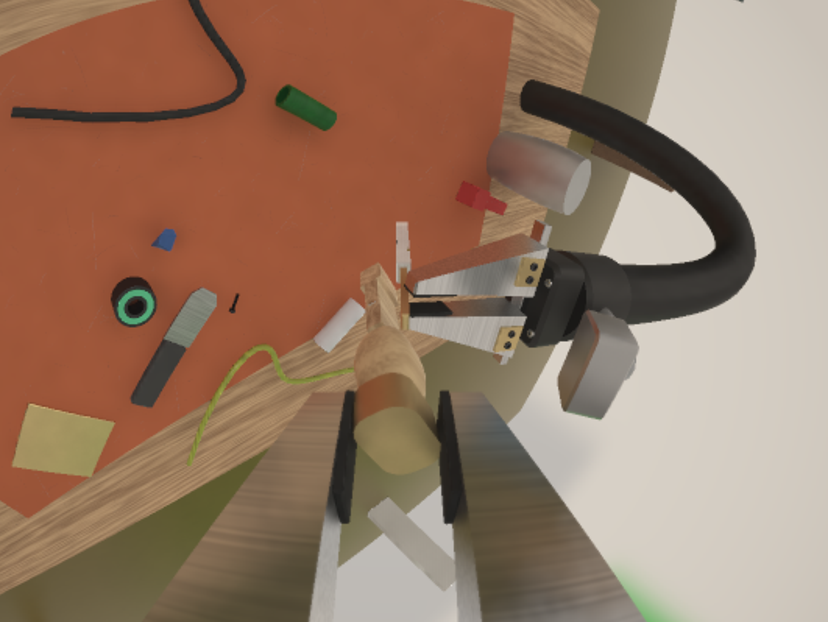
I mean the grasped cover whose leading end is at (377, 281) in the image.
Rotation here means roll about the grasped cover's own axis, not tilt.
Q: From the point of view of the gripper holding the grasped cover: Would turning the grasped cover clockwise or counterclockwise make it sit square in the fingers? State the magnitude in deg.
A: clockwise, 29 degrees

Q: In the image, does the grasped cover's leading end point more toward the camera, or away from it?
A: away

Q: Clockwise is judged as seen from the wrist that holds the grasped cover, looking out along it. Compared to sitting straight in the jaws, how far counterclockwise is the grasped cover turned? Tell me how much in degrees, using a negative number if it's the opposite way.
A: 29

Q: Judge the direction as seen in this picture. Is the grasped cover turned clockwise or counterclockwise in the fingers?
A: counterclockwise

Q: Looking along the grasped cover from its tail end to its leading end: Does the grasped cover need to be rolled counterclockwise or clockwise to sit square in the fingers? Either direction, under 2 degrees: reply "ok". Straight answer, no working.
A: clockwise
